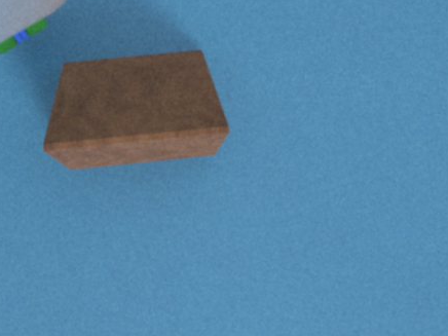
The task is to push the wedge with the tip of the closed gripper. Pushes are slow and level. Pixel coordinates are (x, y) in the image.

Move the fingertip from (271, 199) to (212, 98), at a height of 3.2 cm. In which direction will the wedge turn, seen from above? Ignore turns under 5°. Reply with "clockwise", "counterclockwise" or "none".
counterclockwise
